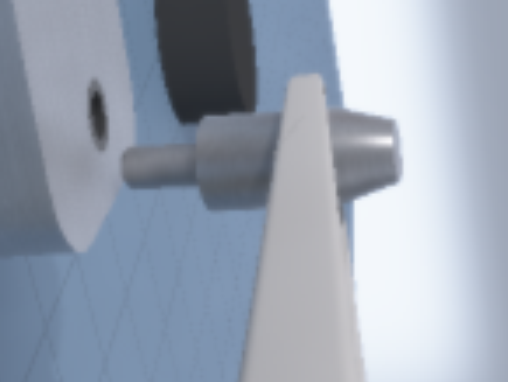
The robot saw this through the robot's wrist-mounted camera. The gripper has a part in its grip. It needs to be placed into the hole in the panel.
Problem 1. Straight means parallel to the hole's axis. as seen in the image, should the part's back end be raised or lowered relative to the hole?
it should be raised.

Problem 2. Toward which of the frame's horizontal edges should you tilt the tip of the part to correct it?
Toward the bottom edge

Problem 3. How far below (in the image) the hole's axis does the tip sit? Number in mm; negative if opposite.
7.0

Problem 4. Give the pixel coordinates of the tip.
(125, 168)

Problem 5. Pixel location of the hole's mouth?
(98, 115)

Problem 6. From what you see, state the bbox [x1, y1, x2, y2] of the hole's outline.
[91, 90, 104, 139]

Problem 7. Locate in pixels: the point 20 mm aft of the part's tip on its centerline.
(280, 159)

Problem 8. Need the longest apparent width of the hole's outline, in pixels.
49

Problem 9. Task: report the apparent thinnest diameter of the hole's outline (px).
12

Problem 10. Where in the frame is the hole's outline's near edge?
(91, 115)

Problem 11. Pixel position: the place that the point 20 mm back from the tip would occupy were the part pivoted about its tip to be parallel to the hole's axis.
(282, 152)

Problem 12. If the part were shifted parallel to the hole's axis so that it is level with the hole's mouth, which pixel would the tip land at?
(106, 169)

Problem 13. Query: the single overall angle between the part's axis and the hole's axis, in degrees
7
